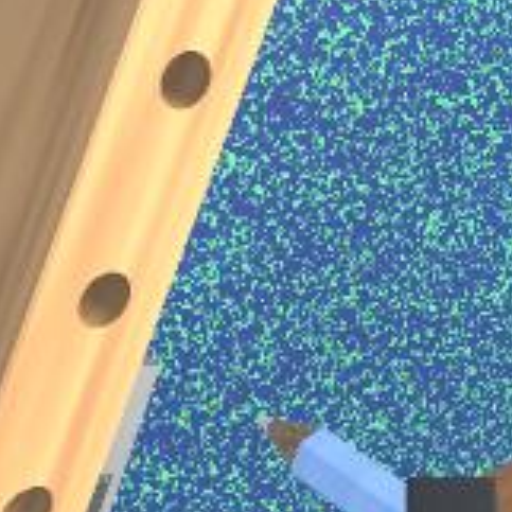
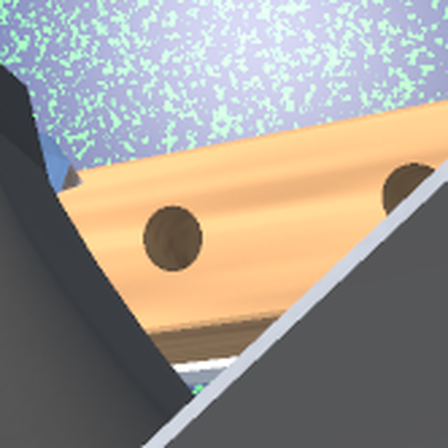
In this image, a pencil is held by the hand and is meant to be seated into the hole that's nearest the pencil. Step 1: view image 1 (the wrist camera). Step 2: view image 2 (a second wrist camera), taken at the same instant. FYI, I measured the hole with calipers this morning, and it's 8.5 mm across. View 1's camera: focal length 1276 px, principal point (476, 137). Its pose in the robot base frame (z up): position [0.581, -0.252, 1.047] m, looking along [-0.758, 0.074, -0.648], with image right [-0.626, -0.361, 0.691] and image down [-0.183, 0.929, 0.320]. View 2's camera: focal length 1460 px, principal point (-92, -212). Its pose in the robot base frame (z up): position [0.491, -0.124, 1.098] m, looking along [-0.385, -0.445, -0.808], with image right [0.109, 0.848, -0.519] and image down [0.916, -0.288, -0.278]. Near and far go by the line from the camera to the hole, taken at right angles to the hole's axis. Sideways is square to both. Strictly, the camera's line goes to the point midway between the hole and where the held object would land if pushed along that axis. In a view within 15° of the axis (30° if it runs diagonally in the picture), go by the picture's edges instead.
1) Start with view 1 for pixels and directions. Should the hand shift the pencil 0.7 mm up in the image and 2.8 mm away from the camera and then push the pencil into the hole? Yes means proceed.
No. That move goes the wrong way. Move the pencil 0.7 mm up in the image and 2.8 mm toward the camera. Then push it straight in.
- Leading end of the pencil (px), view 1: (260, 417)
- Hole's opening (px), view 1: (105, 300)
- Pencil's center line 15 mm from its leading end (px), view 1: (341, 475)
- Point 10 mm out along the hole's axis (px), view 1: (148, 330)
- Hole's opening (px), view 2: (172, 238)
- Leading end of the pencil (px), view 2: (79, 182)
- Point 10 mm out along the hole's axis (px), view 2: (142, 228)
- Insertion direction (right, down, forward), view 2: [0.53, 0.36, 0.77]
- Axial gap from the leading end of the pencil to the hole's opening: 31.8 mm
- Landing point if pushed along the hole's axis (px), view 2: (182, 219)
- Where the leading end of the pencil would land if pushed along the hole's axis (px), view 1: (113, 312)
